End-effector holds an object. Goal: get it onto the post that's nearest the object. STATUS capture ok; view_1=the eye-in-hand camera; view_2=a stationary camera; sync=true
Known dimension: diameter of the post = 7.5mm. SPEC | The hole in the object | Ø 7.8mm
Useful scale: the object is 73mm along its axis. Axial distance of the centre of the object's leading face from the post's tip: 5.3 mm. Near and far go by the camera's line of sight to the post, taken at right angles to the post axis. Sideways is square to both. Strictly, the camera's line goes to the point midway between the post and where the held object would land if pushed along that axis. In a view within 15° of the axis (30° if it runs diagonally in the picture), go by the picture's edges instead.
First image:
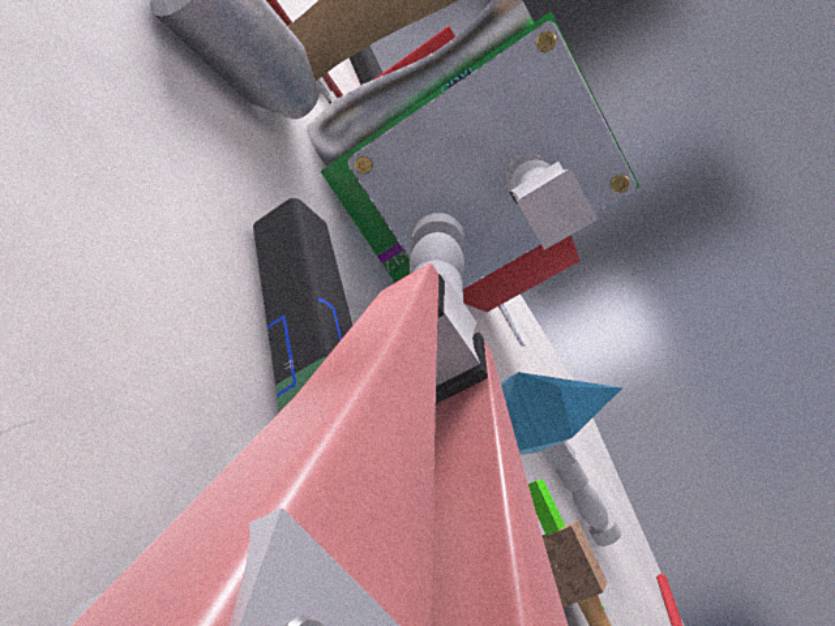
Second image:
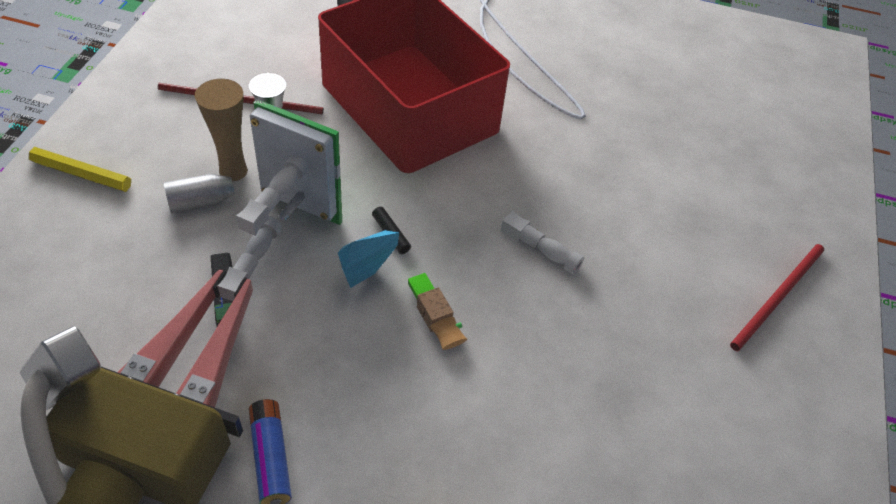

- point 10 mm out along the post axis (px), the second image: (273,228)
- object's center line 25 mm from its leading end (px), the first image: (436,266)
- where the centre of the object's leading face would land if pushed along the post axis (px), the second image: (276,218)
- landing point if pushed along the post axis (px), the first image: (439,234)
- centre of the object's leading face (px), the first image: (438,237)
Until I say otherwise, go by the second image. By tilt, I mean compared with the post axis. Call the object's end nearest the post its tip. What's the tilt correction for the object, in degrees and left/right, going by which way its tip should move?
6.5° right
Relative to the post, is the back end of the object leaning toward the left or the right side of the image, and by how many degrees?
Toward the right side, 6.5 degrees
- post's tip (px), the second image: (280,220)
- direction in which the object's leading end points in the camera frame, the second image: [0.33, -0.74, 0.58]
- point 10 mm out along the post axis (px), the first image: (444,250)
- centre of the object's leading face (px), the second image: (272,222)
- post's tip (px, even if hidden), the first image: (445,243)
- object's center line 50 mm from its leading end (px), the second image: (242,270)
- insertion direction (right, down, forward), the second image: [0.43, -0.69, 0.59]
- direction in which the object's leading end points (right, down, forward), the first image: [0.06, -0.45, 0.89]
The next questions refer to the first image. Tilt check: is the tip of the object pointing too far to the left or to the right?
left
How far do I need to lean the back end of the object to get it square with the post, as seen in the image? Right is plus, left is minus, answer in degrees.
-1.8°
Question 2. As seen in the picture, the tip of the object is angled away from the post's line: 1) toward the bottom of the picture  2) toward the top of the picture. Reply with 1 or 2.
2
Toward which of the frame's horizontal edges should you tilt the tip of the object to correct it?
Toward the bottom edge
